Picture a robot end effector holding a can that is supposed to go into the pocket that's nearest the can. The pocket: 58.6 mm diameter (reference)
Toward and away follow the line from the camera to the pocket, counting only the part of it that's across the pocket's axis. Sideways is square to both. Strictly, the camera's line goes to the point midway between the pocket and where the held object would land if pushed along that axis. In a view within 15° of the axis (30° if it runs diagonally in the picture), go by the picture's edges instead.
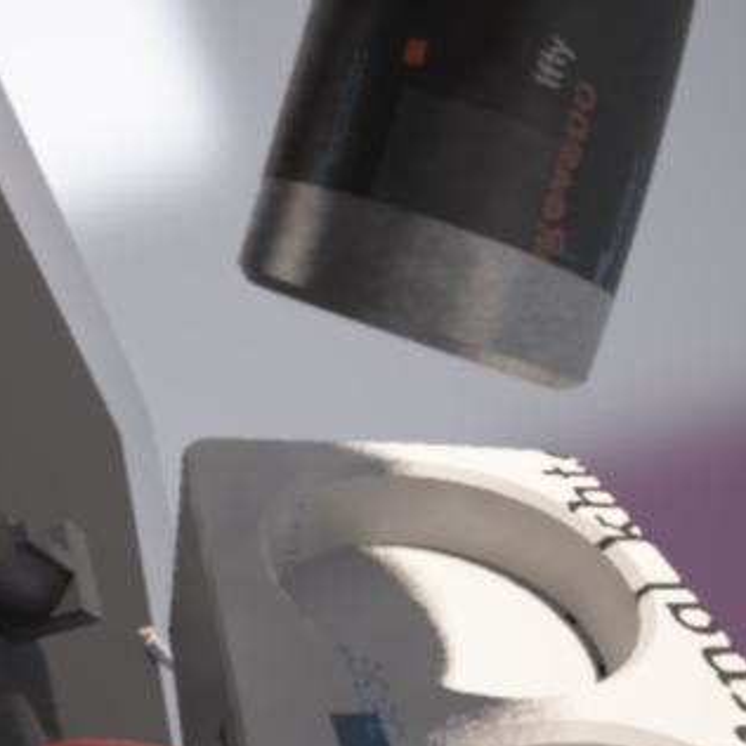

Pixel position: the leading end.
(409, 331)

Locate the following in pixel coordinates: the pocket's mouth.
(463, 557)

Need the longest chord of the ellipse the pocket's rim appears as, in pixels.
384

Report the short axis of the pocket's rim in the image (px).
201

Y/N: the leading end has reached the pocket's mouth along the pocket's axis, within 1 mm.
No

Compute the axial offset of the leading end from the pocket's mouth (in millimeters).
32

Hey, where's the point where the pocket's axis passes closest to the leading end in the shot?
(512, 358)

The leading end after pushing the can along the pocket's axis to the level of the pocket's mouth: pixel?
(371, 529)

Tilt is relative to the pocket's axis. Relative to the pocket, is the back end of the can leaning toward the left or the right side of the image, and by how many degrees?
Toward the right side, 7.1 degrees

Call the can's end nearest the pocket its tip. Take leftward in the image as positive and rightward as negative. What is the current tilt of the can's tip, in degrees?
7.1°

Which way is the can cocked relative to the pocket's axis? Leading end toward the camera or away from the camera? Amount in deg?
15.6° toward

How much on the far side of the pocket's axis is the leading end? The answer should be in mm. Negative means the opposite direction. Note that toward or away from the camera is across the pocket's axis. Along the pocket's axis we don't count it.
2

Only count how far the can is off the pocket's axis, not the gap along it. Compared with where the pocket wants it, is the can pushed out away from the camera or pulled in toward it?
Pushed out
